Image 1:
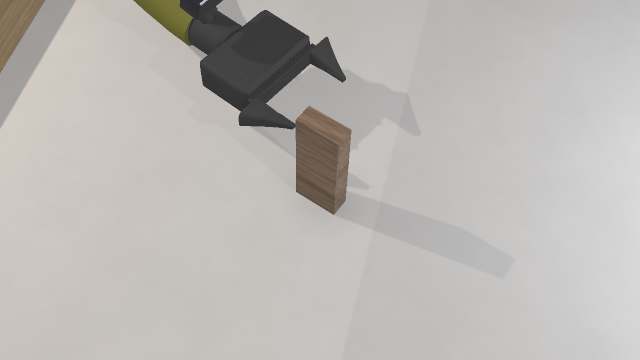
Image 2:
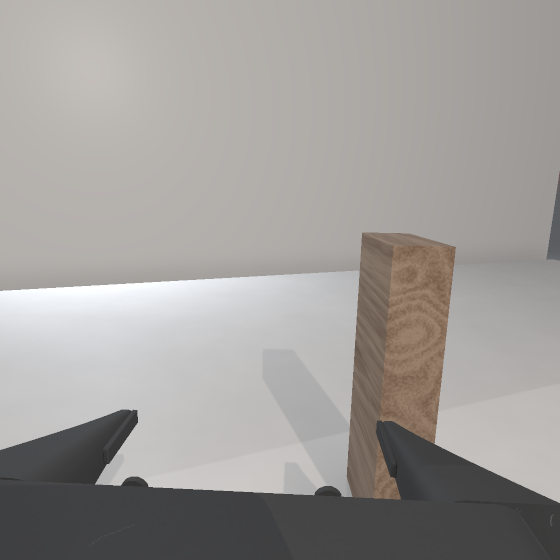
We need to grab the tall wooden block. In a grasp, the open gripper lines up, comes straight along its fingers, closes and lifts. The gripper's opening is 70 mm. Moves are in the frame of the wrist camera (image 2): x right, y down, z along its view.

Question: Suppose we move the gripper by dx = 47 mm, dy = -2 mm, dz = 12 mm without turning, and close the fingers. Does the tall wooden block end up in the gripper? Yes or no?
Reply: No
